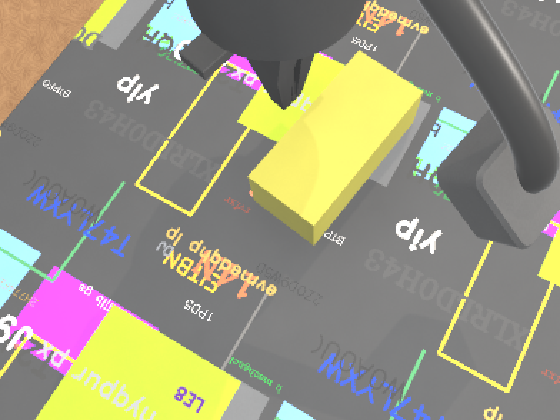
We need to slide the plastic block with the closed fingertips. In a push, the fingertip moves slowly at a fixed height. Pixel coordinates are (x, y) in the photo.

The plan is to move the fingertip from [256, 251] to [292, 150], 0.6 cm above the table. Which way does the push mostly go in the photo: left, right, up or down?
up

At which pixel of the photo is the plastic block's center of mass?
[336, 147]

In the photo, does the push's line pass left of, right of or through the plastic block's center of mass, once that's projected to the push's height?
Left of it

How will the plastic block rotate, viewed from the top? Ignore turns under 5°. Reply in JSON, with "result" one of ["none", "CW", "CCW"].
{"result": "CW"}
